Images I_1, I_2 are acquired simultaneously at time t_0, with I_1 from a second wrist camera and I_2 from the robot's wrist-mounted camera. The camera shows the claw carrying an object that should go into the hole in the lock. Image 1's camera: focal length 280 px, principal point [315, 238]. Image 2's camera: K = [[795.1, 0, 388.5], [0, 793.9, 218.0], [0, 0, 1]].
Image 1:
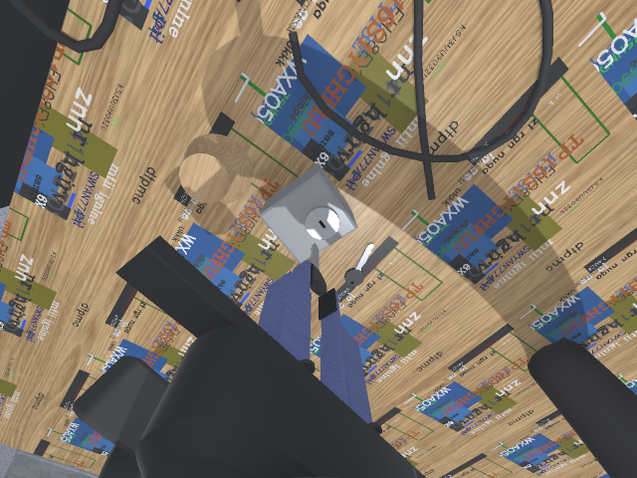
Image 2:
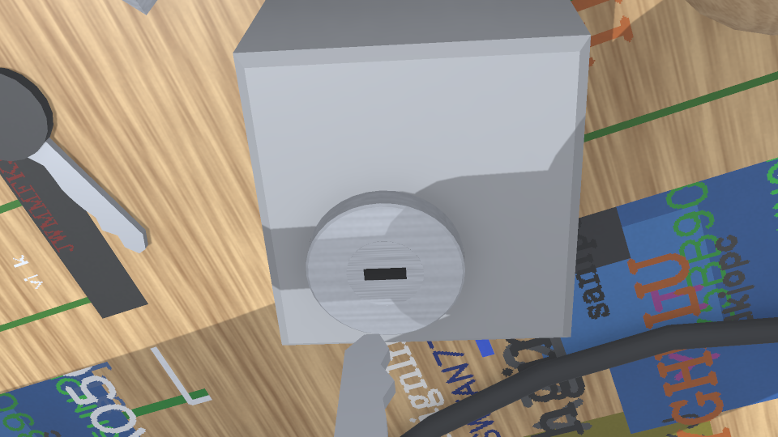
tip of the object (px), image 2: [372, 339]
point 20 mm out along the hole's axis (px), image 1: [322, 235]
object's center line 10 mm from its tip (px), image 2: [368, 393]
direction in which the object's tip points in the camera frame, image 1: [0.00, -0.43, 0.90]
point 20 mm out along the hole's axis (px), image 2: [379, 355]
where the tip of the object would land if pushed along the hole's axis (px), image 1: [314, 229]
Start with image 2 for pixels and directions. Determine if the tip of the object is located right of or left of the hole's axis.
left
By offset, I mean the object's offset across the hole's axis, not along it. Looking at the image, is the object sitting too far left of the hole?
Yes
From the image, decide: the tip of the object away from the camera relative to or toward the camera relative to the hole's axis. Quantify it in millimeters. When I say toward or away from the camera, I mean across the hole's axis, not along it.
toward, 6.8 mm
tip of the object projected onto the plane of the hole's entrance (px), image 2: [380, 237]
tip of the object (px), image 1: [314, 244]
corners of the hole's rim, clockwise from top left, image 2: [363, 268], [406, 267], [406, 279], [364, 280]
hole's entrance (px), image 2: [385, 273]
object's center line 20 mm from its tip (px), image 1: [314, 260]
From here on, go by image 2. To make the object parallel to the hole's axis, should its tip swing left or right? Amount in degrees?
left, 0.1 degrees
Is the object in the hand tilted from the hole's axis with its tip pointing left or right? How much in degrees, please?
right, 0.1 degrees
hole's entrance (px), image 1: [322, 224]
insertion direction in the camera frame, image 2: [0.03, -0.51, 0.86]
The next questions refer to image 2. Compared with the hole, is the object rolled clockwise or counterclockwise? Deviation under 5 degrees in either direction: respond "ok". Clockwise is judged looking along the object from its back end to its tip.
ok
